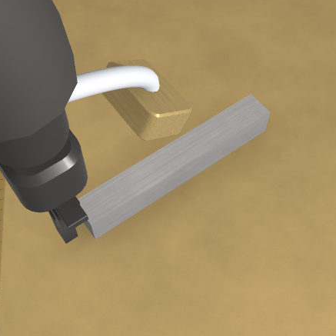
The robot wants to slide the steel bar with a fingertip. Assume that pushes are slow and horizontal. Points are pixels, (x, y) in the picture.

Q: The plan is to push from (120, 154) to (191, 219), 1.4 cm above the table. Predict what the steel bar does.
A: It slides, and turns counterclockwise by about 45° (seen from above).
